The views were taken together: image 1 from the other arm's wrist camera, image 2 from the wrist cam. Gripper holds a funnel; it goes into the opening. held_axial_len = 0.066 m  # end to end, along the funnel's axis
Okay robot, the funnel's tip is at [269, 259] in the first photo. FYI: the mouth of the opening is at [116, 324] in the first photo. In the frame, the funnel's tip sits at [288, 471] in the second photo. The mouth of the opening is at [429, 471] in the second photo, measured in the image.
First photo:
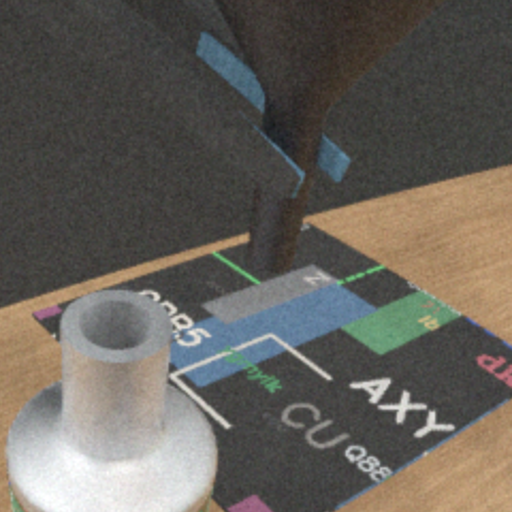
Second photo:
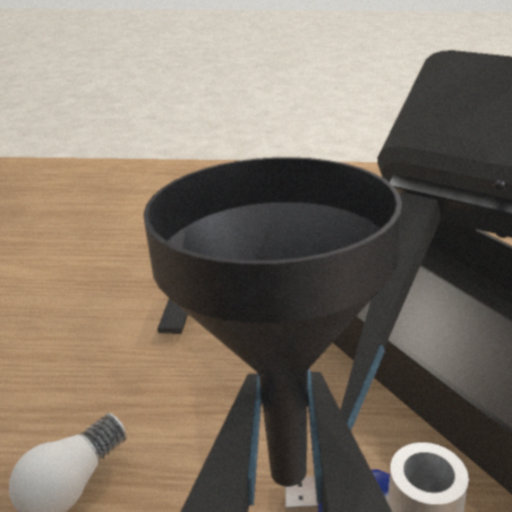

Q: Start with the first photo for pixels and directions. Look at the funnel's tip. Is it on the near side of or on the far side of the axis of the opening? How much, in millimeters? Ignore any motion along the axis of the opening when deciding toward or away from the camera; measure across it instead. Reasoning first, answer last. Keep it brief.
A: The first photo: tip at [269, 259], opening at [116, 324]
The second photo: tip at [288, 471], opening at [429, 471]
Let g be the gap along the axis, d the offset away from the first photo's camera, and s the offset to the right in the first photo
s ≈ 23.1 mm
In the first photo it looks 12.4 mm out along the axis: 0.76 g + 0.64 d - 0.09 s = 12.4
In the second photo it looks -6.1 mm out along the axis: 0.7 g - 0.65 d + 0.31 s = -6.1
Solving: g = 1.0 mm, d = 21.5 mm
Answer: 21.5 mm to the far side

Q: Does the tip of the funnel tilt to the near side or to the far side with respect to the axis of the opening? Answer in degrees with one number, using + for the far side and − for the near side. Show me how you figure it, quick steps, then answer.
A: Tip at [269, 259]
30 mm back along its center line: [297, 97]
If it were straight, that would be at [299, 101]
The difference has a component of 3.9 px to the far side
At about 2.5 px/mm, that's 3.9 / 2.5 = 1.6 mm
Its rear end leans asin(1.6 / 30) = 3° that way, so its tip points to the near side
Answer: -3
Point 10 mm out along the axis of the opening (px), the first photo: [119, 271]
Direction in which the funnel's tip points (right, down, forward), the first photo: [-0.06, 0.72, 0.69]
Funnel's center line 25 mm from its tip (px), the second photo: [283, 383]
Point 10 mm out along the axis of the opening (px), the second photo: [433, 437]
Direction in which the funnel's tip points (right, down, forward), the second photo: [0.02, 0.90, 0.43]
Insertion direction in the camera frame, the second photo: [-0.01, 0.92, 0.39]
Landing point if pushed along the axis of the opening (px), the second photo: [288, 474]
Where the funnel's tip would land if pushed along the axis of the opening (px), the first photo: [268, 263]
